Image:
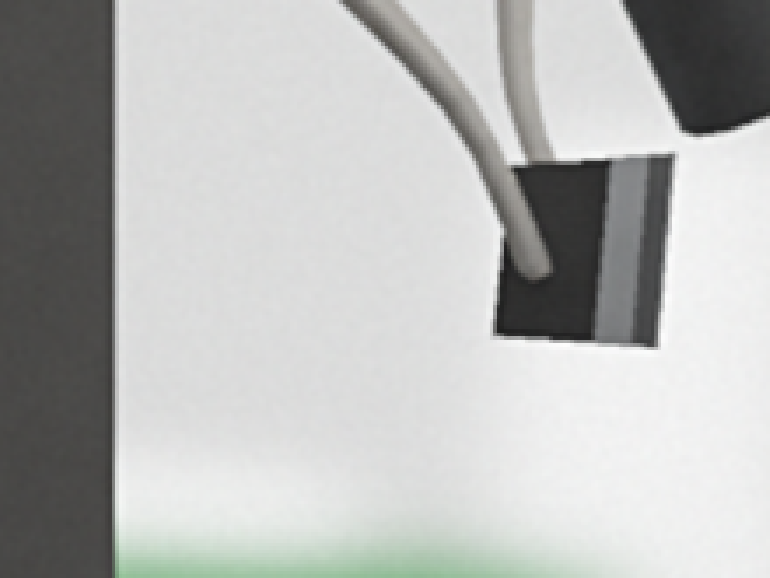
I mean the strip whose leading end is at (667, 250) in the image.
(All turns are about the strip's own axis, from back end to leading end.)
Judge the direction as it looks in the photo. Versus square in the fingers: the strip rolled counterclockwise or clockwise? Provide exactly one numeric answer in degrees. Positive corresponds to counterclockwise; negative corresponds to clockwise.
-20
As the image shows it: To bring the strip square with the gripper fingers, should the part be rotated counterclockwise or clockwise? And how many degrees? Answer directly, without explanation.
Counterclockwise, 20°
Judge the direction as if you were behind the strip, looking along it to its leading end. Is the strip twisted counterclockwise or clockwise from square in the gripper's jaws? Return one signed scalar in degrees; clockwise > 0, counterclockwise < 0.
-20
